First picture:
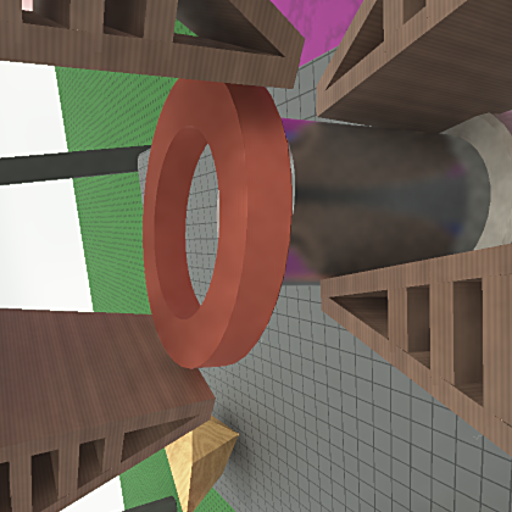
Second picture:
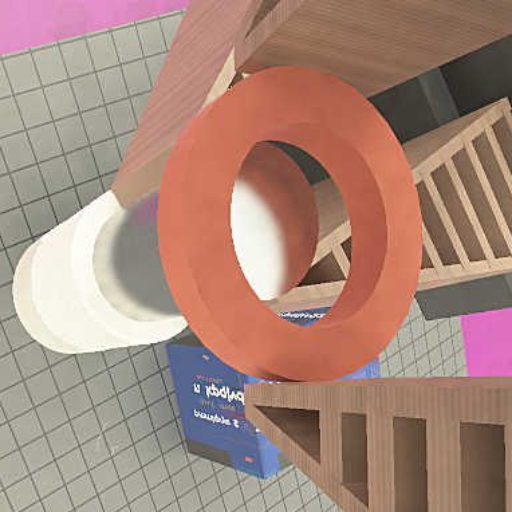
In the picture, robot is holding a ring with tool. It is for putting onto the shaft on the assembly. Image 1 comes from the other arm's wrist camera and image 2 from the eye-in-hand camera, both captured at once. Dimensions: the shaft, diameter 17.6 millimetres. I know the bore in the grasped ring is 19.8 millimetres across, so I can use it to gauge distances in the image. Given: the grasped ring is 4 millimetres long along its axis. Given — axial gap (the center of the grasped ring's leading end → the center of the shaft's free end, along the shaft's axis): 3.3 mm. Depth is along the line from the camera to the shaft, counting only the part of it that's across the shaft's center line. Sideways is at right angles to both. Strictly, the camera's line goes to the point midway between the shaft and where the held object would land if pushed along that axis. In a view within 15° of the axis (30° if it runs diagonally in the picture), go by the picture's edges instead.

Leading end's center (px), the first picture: [217, 227]
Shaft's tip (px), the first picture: [249, 205]
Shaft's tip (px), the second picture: [257, 219]
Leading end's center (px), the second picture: [281, 236]
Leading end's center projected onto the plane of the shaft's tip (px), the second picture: [259, 244]
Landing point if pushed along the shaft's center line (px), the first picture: [244, 228]
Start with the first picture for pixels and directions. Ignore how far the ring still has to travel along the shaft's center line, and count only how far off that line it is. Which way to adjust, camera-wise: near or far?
Near.
